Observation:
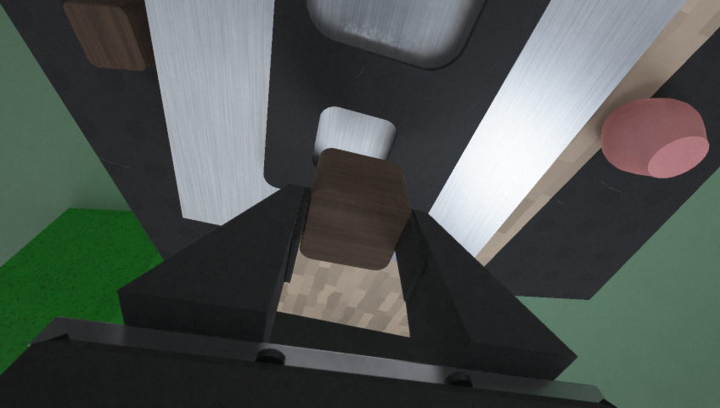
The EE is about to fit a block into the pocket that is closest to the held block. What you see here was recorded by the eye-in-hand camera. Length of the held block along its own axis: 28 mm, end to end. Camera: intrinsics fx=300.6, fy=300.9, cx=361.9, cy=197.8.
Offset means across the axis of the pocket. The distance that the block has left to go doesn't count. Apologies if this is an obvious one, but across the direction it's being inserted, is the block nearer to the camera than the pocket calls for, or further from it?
nearer

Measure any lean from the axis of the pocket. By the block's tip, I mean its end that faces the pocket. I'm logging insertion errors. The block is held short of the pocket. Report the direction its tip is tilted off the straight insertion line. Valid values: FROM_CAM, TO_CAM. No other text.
FROM_CAM

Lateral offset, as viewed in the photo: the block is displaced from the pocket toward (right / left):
Right

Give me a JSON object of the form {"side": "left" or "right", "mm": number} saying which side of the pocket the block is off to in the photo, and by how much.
{"side": "right", "mm": 3.2}

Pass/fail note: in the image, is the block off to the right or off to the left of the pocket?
Off to the right
